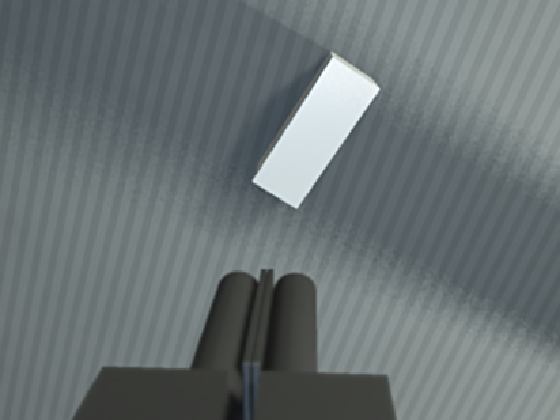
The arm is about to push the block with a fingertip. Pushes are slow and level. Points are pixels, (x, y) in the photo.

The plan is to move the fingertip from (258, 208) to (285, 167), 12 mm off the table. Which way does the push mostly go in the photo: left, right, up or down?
up

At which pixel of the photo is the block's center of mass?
(314, 128)

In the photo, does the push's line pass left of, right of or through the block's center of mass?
Through it

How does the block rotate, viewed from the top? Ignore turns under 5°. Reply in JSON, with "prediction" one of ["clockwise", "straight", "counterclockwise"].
{"prediction": "straight"}
